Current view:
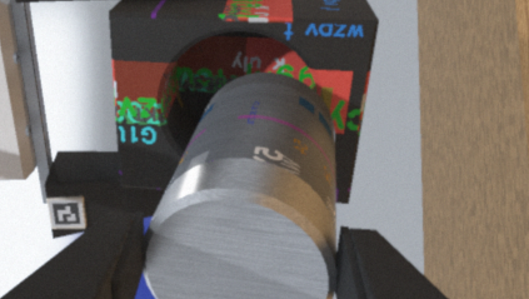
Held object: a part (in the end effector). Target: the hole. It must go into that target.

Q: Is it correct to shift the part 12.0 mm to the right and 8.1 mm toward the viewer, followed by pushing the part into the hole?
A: Not yet. That move goes the wrong way. Swing the part's tail end 5° to the right, pivoting on its leading end. Shift the part 12.0 mm to the left and 8.1 mm toward the viewer. Then push it straight in.
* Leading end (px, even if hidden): (267,133)
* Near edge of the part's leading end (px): (273,76)
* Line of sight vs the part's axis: 26°
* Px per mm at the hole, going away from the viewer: 2.3
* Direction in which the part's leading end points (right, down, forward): [0.23, -0.46, 0.86]
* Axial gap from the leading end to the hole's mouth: 2.1 mm
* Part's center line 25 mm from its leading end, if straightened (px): (265,163)
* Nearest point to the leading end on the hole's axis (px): (238,111)
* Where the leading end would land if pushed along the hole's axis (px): (267,130)
